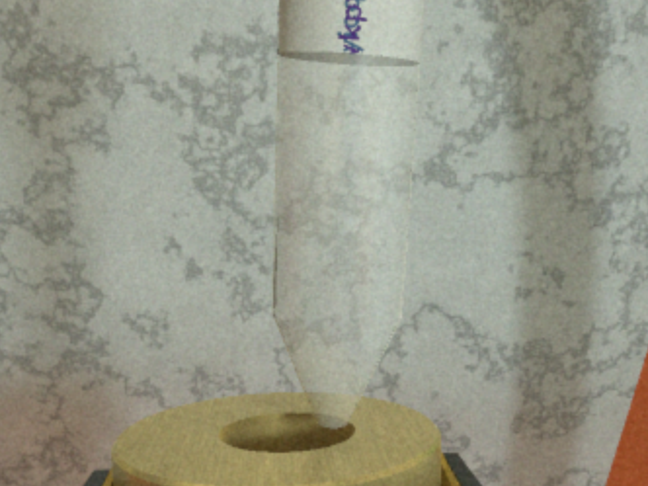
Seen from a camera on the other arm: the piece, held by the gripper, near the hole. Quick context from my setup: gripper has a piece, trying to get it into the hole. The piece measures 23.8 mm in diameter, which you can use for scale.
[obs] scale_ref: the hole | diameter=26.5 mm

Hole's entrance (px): [287, 430]
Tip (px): [331, 422]
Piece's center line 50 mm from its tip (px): [344, 155]
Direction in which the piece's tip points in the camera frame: [-0.06, 0.96, 0.28]
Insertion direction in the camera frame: [0.00, 0.98, 0.18]
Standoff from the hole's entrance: 2.2 mm
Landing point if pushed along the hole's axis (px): [332, 433]

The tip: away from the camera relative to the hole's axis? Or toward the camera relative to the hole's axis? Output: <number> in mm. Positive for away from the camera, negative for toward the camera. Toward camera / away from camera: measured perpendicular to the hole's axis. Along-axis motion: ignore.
-2.4

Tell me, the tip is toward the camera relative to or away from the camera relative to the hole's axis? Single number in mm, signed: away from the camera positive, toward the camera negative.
-2.4

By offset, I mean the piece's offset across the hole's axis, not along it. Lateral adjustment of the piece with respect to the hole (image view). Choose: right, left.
Left

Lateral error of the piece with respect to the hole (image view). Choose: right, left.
Right

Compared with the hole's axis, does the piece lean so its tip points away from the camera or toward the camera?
Away

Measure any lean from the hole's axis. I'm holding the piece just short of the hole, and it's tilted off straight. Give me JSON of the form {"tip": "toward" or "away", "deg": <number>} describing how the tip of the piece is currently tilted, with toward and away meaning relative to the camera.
{"tip": "away", "deg": 6}

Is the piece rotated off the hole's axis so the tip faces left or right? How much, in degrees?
Left, 3°

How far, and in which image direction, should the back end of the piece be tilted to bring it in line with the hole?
3° to the left
